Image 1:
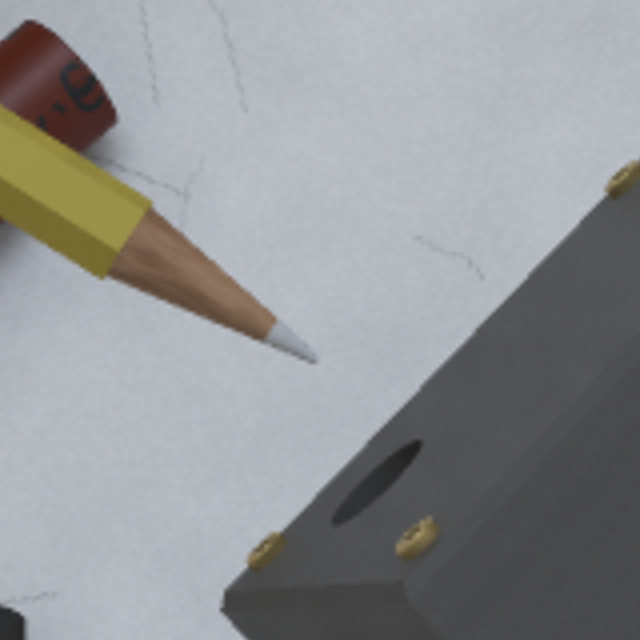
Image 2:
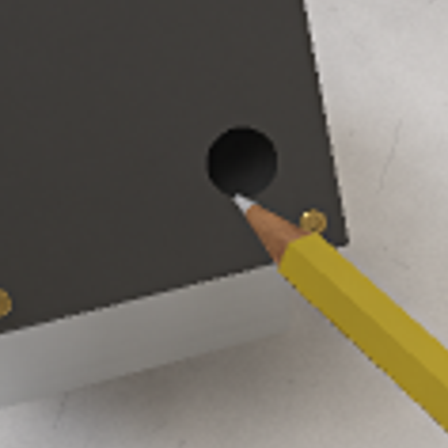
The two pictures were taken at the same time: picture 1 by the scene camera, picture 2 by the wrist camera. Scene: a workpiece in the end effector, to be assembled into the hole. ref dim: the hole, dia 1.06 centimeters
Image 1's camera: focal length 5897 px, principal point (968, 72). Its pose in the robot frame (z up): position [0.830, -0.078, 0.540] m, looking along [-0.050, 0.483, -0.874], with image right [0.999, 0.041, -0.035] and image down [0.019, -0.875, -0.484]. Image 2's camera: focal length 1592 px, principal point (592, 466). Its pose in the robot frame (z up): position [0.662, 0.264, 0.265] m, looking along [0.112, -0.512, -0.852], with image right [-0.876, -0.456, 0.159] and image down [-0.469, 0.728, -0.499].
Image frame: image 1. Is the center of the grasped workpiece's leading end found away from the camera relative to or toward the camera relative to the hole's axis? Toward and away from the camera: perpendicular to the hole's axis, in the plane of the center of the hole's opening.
away
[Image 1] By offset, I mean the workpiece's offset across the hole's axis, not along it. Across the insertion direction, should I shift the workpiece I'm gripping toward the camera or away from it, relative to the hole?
I should shift it toward the camera.
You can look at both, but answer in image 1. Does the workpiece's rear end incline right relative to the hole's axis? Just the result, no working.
no
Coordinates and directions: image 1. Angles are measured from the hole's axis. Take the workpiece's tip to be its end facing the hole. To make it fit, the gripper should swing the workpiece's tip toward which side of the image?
Left
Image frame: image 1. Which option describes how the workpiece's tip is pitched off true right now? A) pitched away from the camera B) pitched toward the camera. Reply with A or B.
B
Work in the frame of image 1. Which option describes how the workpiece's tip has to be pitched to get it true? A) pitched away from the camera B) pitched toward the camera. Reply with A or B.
A
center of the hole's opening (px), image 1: (376, 483)
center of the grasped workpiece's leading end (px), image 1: (318, 361)
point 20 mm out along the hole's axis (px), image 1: (218, 316)
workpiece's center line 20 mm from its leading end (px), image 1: (121, 237)
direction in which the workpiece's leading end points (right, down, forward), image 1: [0.84, 0.54, 0.04]
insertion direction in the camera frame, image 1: [0.66, 0.73, 0.21]
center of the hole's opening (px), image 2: (242, 163)
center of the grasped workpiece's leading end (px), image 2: (236, 197)
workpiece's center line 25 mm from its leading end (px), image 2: (327, 280)
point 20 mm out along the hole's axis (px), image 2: (280, 199)
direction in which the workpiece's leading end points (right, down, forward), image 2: [-0.61, -0.54, 0.59]
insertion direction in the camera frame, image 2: [-0.43, -0.40, 0.81]
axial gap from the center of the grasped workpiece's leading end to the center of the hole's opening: 11 mm
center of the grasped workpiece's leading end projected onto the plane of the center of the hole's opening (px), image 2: (217, 177)
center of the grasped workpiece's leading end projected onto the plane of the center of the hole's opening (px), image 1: (403, 450)
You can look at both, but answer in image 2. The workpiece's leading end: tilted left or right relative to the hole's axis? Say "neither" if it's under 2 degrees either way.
left
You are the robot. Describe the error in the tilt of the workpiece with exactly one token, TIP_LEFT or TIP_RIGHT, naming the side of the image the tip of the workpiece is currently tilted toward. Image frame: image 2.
TIP_LEFT
